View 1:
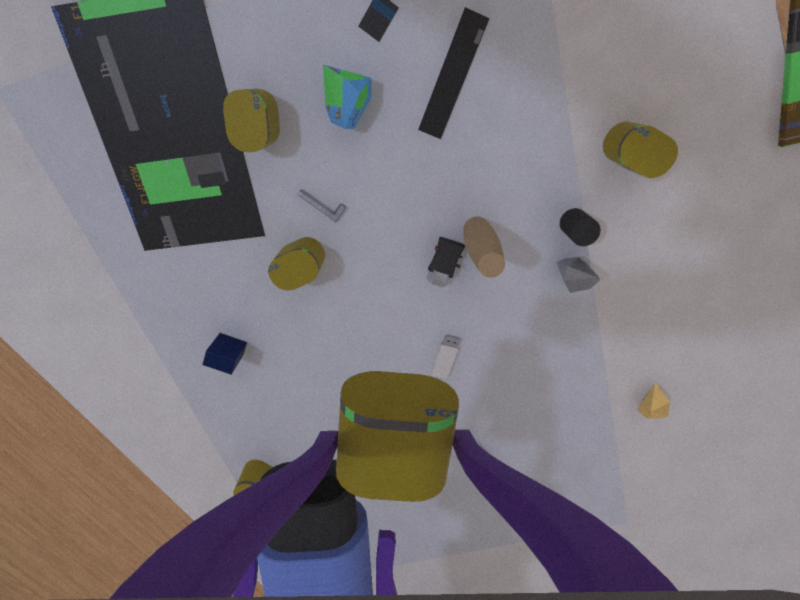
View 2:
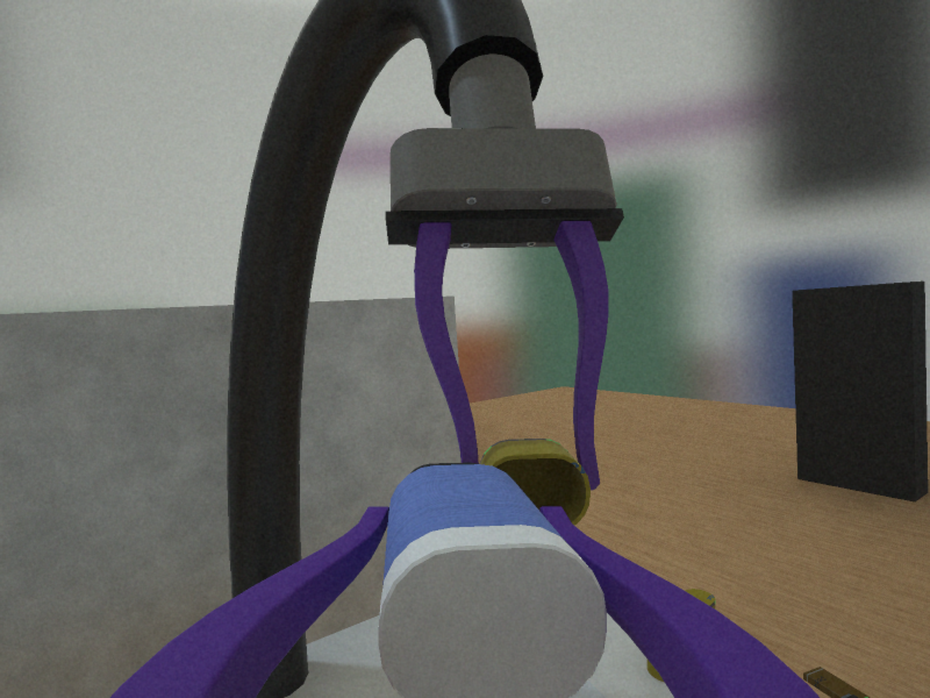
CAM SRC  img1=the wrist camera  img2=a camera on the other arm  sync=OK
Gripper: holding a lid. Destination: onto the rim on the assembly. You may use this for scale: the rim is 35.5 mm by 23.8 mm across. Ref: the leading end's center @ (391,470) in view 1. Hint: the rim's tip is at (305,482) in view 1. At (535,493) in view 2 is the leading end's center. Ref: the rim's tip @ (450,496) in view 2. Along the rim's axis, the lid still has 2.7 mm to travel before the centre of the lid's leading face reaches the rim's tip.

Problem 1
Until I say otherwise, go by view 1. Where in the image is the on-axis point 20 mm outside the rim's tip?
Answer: (300,438)
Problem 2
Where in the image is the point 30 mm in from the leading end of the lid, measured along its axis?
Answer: (399,403)
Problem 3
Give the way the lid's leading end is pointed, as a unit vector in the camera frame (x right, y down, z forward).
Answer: [-0.10, 0.92, 0.37]
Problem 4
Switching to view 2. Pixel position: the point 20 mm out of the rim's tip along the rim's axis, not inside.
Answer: (446,482)
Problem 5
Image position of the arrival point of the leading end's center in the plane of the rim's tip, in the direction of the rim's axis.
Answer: (537,495)
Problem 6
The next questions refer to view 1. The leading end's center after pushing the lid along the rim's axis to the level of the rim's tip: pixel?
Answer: (391,476)
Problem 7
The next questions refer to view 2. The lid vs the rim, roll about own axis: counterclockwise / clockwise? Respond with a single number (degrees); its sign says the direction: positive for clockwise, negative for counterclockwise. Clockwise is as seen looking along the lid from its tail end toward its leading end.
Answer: 2
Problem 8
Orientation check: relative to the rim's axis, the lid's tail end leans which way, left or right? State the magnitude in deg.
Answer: Right, 7 degrees
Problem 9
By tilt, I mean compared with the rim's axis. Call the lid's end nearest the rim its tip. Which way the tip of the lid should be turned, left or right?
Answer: It should be turned to the right.
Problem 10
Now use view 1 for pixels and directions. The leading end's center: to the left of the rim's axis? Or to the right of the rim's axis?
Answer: Right
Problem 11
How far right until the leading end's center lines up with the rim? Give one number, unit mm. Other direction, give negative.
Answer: -32
